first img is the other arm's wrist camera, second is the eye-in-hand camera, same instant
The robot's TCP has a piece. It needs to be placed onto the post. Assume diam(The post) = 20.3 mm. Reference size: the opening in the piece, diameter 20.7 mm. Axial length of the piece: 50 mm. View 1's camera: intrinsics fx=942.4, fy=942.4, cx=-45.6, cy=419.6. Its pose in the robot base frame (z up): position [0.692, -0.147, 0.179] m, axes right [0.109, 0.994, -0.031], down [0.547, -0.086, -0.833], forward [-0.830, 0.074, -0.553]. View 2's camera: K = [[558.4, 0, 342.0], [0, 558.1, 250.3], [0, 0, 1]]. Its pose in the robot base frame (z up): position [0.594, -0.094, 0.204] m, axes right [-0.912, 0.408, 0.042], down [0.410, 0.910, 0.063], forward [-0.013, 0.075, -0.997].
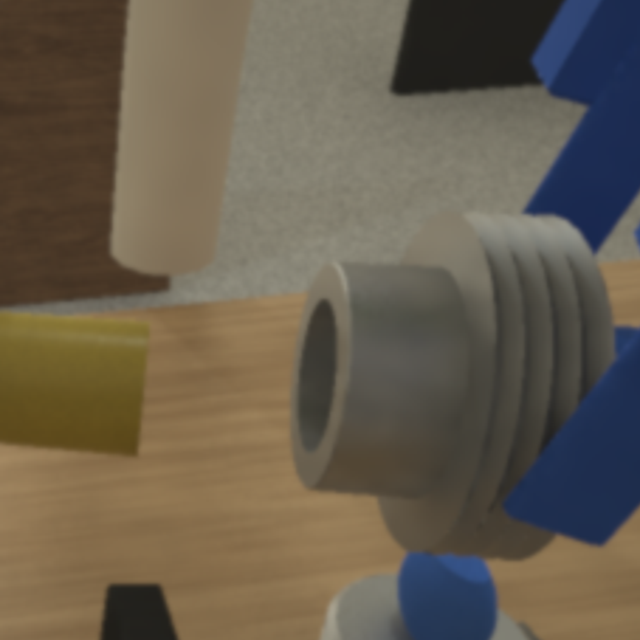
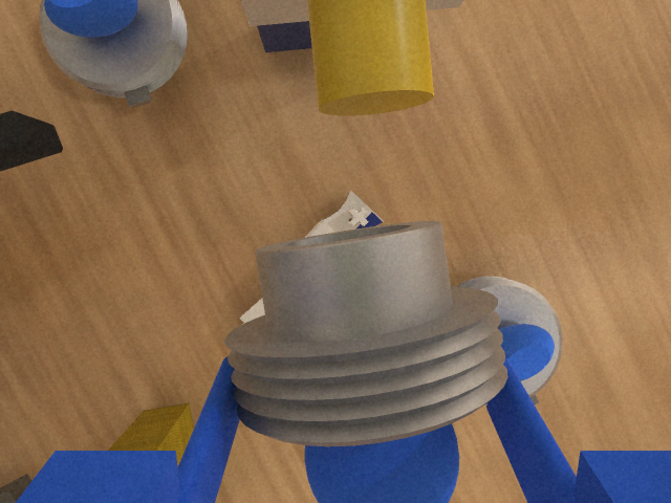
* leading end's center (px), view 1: (315, 376)
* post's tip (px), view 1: (143, 389)
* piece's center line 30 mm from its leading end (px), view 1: (558, 392)
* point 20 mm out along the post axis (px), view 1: (283, 401)
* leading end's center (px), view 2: (347, 235)
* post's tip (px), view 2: (375, 104)
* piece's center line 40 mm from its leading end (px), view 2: (383, 469)
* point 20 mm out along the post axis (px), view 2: (387, 217)
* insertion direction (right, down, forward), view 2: [-0.10, -0.99, -0.07]
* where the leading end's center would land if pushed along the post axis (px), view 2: (333, 97)
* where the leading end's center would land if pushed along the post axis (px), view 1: (146, 363)

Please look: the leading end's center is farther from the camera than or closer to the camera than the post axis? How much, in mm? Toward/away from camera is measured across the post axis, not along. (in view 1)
closer, 11.3 mm

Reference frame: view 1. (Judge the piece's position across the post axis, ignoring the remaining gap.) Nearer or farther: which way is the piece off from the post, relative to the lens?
Nearer

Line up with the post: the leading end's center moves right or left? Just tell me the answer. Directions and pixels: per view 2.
right
